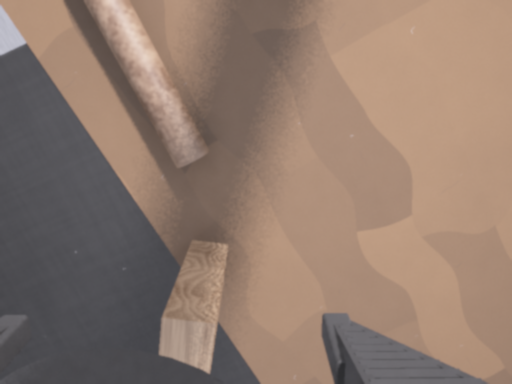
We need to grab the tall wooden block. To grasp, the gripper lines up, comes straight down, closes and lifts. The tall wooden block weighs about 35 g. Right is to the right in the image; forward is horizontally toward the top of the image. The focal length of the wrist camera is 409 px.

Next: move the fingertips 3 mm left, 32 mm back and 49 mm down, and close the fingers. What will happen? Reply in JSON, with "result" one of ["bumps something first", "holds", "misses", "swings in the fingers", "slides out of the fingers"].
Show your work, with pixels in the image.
Open fingertips: (89, 326) and (296, 325)
Their height above the table: 79 mm
Way in: clear.
The fingers overlap it by 12 mm from their tips.
Width at the pads: 24 mm
Once gripped, the pads press on it about 5° from head-on.
Weight: about 35 g
Center of mass: (199, 296), 3 mm horizontally from the middle of where it's gripped
The pads can hold that.
Answer: {"result": "holds"}

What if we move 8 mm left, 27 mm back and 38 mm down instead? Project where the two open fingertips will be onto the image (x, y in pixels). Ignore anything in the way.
(67, 330) and (288, 329)

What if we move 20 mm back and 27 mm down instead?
(71, 331) and (309, 329)
